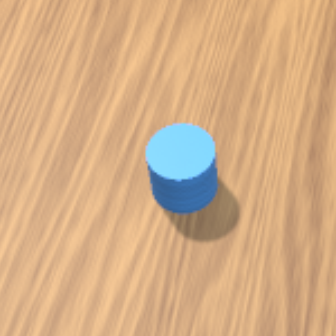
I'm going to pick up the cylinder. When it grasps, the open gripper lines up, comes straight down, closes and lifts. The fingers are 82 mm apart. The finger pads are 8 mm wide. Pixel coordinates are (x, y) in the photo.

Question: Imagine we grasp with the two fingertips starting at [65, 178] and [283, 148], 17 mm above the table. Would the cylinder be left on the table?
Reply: No
